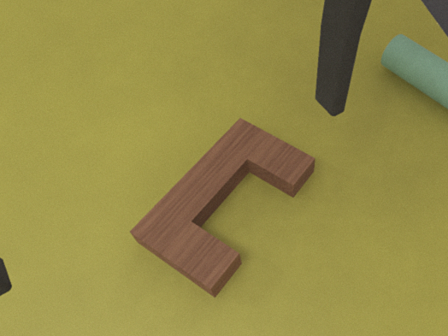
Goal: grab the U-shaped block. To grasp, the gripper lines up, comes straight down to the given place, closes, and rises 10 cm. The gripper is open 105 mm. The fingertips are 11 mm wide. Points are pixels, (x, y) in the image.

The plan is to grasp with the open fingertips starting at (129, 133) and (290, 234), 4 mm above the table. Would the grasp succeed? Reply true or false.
true
